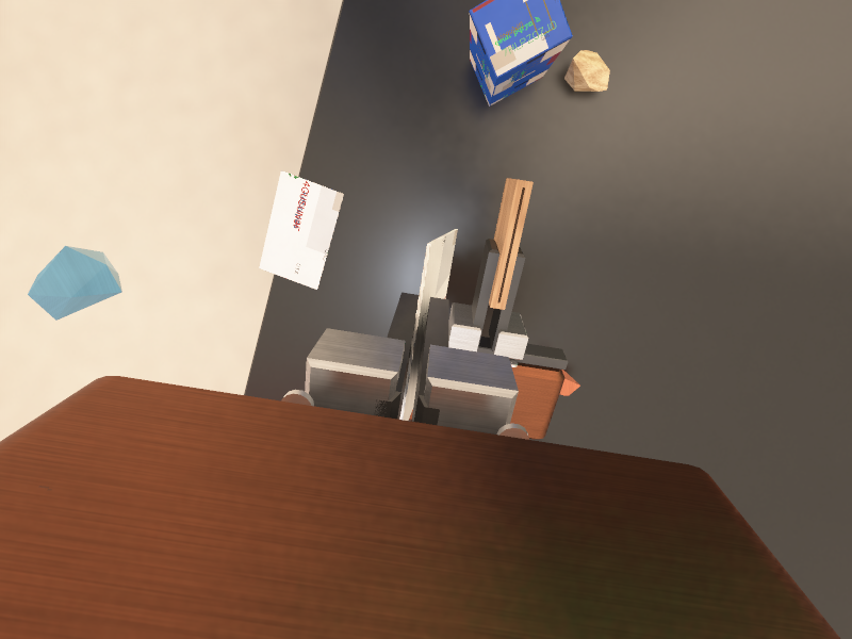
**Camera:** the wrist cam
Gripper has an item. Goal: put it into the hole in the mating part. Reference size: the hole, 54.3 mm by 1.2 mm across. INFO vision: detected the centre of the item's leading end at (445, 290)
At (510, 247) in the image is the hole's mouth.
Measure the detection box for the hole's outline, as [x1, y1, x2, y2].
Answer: [498, 189, 524, 301]
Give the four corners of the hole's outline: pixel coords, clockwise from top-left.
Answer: (522, 189), (524, 190), (500, 301), (498, 300)
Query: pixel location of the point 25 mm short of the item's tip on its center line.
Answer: (439, 301)
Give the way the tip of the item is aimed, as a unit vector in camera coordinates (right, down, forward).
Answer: [0.14, -0.24, 0.96]
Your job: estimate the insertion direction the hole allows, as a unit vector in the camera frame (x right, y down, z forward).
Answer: [0.04, -0.33, 0.94]
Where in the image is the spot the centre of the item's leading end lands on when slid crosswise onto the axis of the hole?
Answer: (516, 254)
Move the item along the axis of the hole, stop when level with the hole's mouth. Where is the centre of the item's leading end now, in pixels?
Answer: (445, 280)
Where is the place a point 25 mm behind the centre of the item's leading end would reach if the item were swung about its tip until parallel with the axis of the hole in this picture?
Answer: (446, 307)
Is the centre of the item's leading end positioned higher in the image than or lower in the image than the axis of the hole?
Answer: Lower
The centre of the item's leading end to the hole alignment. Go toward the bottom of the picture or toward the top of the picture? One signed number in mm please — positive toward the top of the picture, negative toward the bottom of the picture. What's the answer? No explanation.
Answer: 16
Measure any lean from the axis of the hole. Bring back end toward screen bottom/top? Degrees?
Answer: Toward screen bottom, 5°
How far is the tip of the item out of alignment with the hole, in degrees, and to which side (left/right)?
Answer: 6 degrees, right
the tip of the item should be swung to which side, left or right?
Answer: left
